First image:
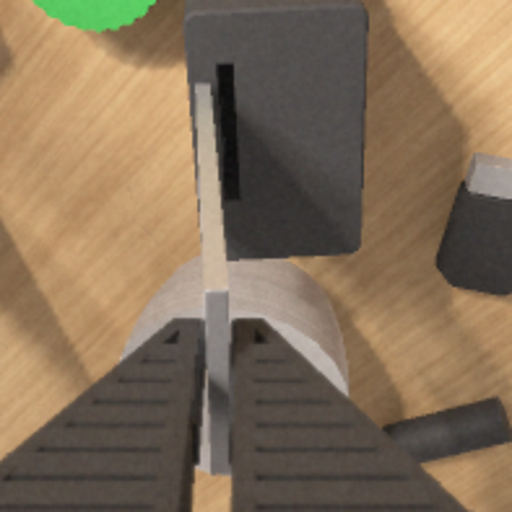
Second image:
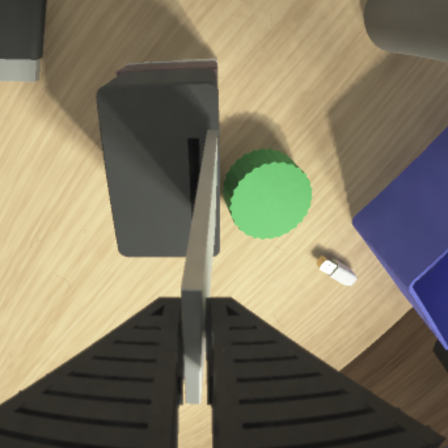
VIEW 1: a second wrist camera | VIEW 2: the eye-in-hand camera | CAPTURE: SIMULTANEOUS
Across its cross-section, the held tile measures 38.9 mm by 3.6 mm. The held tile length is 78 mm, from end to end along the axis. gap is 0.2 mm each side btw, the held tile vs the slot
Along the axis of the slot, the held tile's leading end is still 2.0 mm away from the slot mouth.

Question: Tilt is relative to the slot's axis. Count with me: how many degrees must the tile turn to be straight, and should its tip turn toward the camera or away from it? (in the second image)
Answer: 2 degrees, away from the camera.

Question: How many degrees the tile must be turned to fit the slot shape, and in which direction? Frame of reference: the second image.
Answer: 2° counterclockwise

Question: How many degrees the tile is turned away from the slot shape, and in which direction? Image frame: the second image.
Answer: 2° clockwise

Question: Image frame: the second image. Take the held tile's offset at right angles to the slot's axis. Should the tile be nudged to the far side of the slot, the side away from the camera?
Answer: Yes

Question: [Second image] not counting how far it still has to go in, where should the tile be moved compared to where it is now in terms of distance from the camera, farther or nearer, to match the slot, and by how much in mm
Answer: farther, 4.5 mm

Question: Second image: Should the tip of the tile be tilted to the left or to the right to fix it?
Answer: The tip should be tilted to the left.

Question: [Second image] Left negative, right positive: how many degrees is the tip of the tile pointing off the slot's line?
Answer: 3°

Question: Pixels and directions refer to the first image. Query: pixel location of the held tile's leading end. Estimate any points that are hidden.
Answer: (204, 154)

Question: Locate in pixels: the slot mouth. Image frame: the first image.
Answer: (228, 135)

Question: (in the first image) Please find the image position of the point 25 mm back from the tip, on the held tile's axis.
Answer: (208, 208)

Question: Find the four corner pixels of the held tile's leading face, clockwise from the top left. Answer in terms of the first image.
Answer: (195, 84), (210, 83), (213, 219), (200, 220)

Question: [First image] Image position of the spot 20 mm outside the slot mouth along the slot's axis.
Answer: (229, 178)

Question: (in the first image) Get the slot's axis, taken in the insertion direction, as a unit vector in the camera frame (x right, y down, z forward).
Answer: [-0.04, -0.44, 0.90]

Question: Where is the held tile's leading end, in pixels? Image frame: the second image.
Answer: (211, 179)

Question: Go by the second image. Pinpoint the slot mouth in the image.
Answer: (195, 187)

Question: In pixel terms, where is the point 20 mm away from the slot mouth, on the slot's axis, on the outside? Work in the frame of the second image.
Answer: (193, 214)

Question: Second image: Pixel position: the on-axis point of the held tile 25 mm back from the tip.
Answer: (208, 216)

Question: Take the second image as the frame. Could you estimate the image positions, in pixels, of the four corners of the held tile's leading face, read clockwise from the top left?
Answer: (207, 129), (217, 130), (215, 224), (206, 223)

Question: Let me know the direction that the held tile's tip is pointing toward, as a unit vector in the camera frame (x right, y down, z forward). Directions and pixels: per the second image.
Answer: [0.09, -0.46, 0.88]

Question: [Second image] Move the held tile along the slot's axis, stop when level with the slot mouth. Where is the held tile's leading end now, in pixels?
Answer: (211, 177)

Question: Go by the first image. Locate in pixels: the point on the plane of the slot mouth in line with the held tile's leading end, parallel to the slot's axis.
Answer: (205, 150)
